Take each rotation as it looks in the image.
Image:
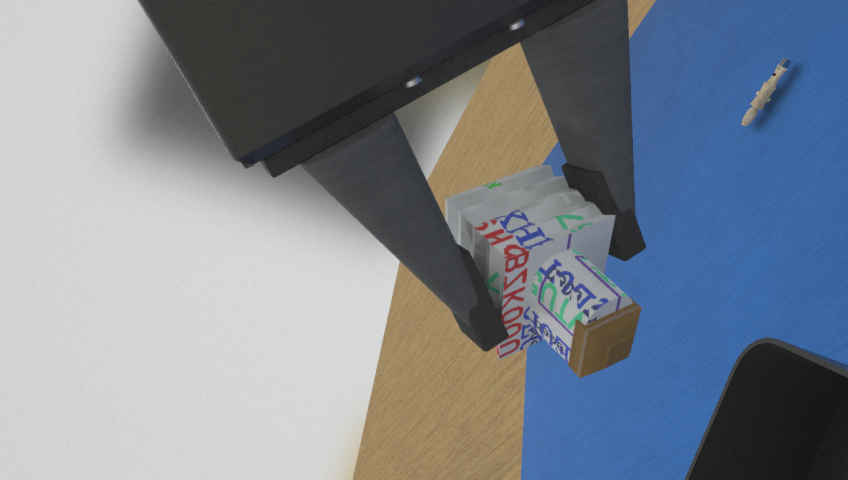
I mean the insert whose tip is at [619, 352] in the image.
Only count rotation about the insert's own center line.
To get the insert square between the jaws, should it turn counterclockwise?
yes
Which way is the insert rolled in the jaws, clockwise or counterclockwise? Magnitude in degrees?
clockwise, 14.6°
